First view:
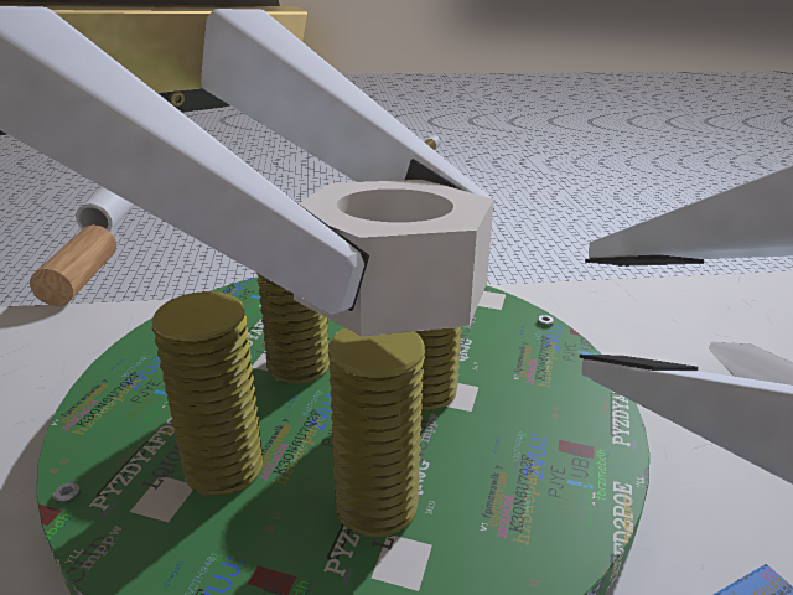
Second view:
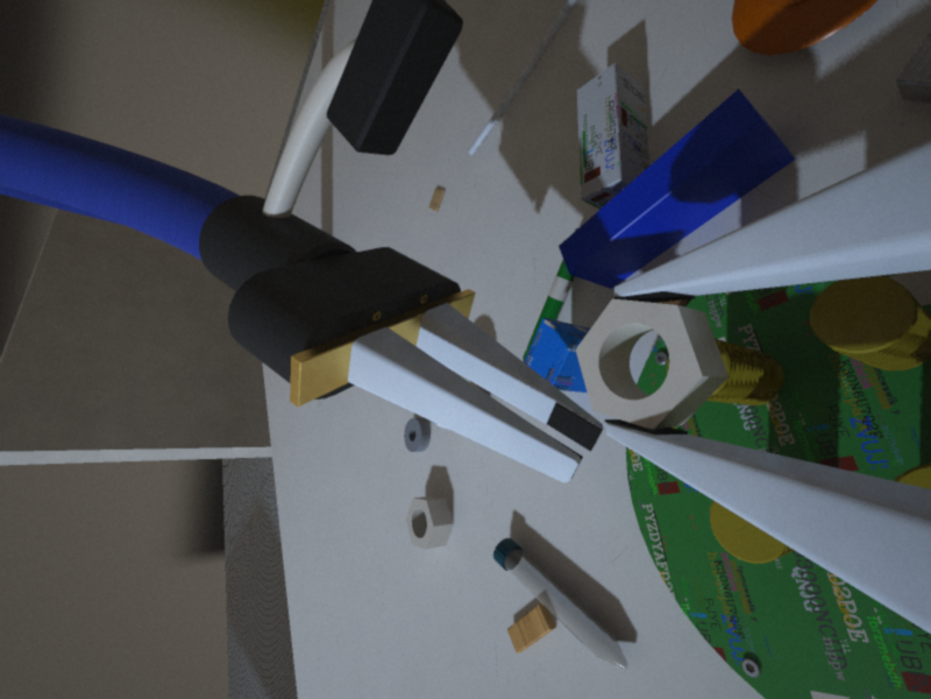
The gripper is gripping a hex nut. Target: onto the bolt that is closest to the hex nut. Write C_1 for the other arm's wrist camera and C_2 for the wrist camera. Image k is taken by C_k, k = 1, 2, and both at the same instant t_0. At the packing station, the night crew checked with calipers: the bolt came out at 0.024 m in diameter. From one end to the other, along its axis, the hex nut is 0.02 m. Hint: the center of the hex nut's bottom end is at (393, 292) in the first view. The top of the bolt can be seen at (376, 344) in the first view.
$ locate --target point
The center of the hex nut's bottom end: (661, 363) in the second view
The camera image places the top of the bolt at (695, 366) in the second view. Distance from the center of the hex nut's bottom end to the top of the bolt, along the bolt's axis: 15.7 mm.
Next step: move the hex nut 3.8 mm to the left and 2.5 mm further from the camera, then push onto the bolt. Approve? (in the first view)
No. Swing the hex nut's rear end 5 degrees nearer to the camera, pivoting on its leading end. Then make that move, and push it straight on.
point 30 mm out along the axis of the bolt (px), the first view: (376, 228)
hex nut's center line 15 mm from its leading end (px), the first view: (394, 228)
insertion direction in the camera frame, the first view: [-0.02, 0.87, 0.50]
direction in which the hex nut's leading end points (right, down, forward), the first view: [-0.02, 0.91, 0.42]
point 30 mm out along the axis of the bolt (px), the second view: (652, 358)
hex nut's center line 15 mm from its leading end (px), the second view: (640, 362)
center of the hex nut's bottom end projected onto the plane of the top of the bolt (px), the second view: (683, 367)
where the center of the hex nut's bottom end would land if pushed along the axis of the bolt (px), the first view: (392, 350)
